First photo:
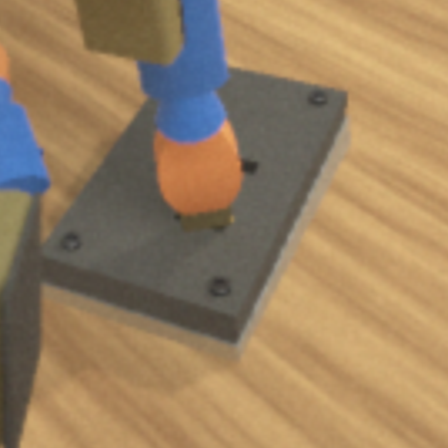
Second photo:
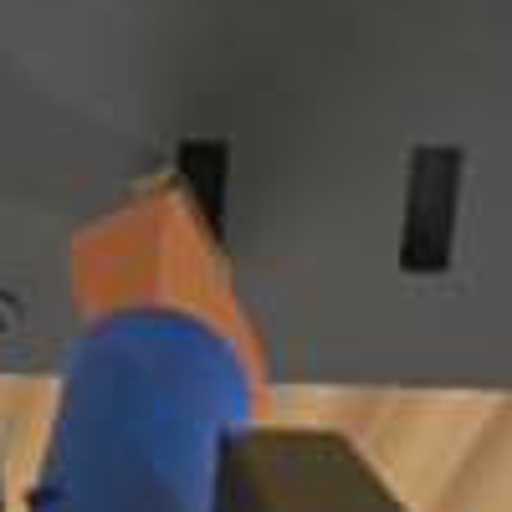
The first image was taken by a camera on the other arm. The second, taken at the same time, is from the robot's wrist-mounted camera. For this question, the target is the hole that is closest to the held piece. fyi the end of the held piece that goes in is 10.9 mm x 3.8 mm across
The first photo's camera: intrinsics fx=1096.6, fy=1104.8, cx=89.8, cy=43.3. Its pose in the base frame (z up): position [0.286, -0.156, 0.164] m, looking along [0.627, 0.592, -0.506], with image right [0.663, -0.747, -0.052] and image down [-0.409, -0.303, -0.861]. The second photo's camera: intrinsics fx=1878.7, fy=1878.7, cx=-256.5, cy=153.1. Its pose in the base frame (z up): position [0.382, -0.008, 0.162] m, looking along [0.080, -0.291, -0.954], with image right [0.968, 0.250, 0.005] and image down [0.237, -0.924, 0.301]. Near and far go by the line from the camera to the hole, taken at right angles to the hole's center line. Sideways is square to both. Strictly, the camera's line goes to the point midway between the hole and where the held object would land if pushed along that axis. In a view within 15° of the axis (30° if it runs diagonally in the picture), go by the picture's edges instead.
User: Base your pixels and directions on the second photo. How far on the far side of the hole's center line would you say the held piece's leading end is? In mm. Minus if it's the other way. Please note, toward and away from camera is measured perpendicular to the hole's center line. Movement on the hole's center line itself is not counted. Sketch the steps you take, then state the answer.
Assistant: The second photo: leading end at x=184, y=227, hole at x=199, y=203
The first photo: leading end at x=207, y=221, hole at x=201, y=218
Let g be the gap along the axis, d the offset away from the second photo's camera, and s the offset to the right in the second photo
s ≈ -1.9 mm
In the second photo it looks 1.3 mm out along the axis: 0.36 g + 0.93 d + 0.02 s = 1.3
In the first photo it looks -0.6 mm out along the axis: 0.72 g + 0.03 d + 0.69 s = -0.6
Solving: g = 0.9 mm, d = 1.1 mm
So: 1.1
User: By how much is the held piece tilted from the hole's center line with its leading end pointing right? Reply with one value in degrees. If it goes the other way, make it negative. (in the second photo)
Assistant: 11
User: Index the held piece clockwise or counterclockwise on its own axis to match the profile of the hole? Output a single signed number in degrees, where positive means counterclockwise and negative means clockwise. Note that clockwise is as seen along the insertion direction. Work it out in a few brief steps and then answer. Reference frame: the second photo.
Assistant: Across its leading end, its midline runs from x=164, y=235 to x=204, y=218
Matched to the hole, that would run from x=162, y=225 to x=207, y=229
So it's rolled about 30° counterclockwise
So: -30
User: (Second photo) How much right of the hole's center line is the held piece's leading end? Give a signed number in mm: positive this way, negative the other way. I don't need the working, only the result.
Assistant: -1.9
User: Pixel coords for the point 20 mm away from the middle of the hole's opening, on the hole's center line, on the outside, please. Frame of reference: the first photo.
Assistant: x=198, y=145
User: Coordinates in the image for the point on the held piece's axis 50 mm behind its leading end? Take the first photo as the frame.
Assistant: x=180, y=57
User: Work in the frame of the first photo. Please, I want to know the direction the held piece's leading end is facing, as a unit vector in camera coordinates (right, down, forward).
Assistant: [0.17, 0.69, 0.70]
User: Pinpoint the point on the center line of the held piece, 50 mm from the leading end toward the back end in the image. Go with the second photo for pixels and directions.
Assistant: x=133, y=509
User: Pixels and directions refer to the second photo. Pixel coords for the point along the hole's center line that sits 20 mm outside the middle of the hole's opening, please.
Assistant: x=240, y=292
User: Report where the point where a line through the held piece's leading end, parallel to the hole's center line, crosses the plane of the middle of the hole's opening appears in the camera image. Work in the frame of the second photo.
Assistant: x=183, y=223
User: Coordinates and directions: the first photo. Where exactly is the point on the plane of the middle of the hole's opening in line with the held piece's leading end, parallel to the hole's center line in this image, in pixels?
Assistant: x=207, y=224
